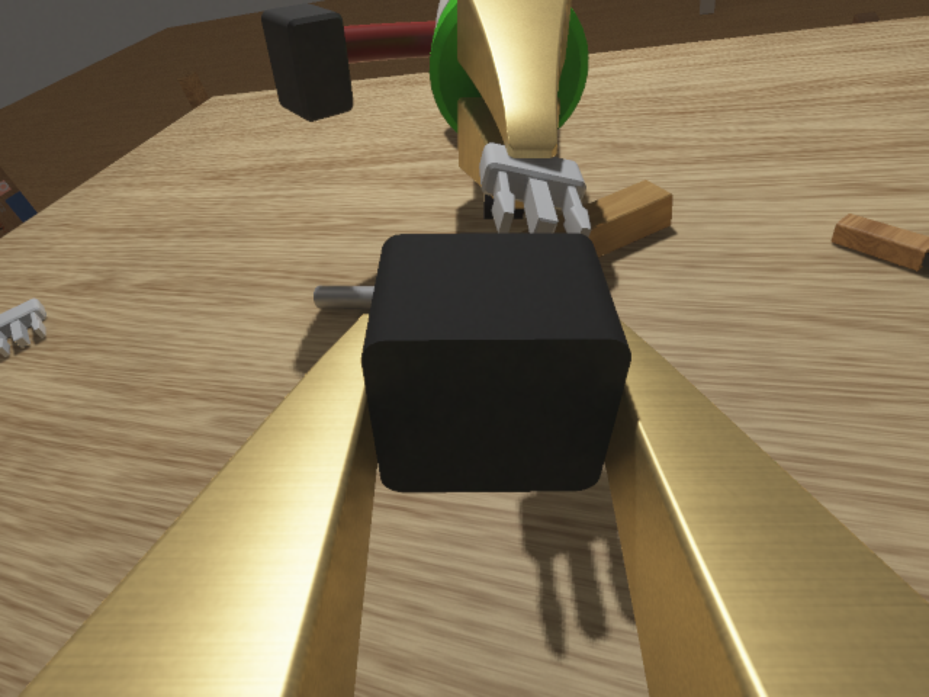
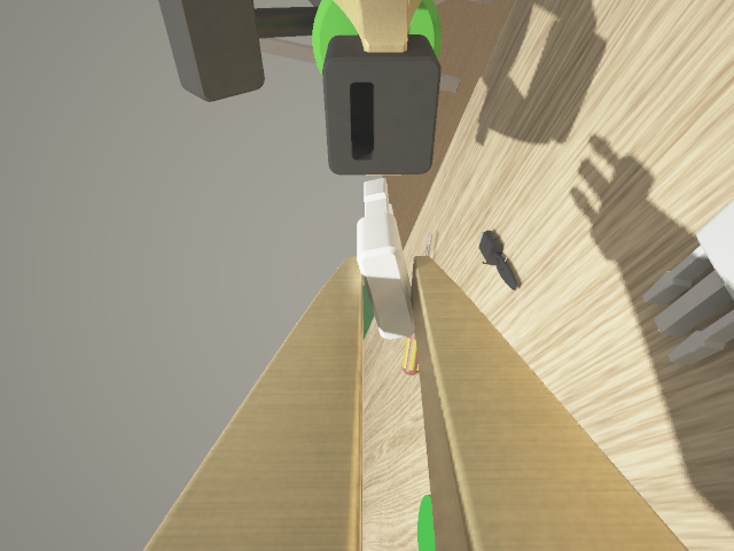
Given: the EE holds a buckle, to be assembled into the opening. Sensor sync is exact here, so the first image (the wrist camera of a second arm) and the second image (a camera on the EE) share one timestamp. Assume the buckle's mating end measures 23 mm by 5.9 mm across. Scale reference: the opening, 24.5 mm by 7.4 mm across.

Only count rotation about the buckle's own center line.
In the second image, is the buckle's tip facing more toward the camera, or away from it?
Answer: away
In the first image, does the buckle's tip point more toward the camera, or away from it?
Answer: toward
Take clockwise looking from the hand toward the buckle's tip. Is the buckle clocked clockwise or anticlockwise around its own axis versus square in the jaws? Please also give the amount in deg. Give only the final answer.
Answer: anticlockwise, 13°
